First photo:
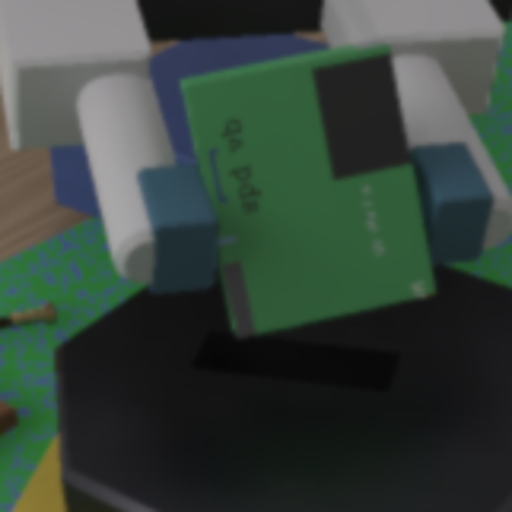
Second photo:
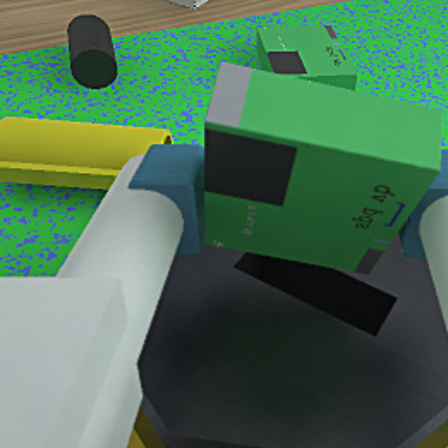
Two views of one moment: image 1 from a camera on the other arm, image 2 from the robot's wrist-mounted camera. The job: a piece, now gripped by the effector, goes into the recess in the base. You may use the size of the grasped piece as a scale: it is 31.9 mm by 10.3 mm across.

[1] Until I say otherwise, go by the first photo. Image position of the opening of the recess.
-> (296, 360)
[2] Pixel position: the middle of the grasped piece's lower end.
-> (332, 309)
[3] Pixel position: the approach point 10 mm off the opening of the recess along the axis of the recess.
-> (295, 309)
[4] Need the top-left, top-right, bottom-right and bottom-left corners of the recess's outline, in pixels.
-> (209, 330), (401, 352), (388, 392), (190, 368)
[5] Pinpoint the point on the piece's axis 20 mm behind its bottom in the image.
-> (308, 188)
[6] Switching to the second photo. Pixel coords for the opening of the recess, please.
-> (314, 282)
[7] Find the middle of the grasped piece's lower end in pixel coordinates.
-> (291, 235)
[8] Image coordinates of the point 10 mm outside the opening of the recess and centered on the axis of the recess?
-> (319, 248)
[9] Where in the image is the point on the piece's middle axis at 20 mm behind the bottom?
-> (307, 186)
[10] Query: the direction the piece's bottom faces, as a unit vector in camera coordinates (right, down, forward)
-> [-0.18, 0.44, 0.88]
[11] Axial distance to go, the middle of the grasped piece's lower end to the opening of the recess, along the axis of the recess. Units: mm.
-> 11 mm
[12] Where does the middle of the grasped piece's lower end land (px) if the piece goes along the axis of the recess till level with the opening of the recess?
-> (288, 271)
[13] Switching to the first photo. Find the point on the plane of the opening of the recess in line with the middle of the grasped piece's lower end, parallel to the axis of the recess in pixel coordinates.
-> (332, 363)
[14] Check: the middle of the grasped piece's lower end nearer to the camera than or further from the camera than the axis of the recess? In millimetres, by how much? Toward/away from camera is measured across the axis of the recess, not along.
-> 1 mm nearer
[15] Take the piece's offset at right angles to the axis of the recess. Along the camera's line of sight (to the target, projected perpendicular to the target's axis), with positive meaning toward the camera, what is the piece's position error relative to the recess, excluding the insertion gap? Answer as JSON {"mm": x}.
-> {"mm": 1}
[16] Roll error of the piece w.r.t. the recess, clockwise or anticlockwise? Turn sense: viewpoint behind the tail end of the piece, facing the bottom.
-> anticlockwise
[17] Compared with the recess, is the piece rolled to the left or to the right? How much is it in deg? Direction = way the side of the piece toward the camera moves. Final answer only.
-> 23.6° right
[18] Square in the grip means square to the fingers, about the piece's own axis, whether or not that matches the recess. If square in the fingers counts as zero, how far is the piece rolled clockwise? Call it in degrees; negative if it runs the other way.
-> 7.3
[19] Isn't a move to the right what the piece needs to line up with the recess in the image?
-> No
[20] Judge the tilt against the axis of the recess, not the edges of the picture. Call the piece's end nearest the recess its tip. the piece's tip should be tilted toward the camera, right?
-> no
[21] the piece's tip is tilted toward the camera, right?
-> yes
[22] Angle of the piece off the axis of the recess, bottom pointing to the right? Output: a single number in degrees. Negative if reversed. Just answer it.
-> 9.9
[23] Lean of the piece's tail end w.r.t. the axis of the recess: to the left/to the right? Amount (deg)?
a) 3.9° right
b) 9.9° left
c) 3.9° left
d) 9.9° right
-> b
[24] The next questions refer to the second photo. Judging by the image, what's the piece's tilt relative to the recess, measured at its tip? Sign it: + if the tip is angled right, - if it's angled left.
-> -6.0°
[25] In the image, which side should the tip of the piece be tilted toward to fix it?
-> Right
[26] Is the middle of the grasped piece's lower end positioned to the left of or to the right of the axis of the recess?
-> left
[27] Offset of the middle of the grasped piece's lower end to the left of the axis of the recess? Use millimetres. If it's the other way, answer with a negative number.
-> 6
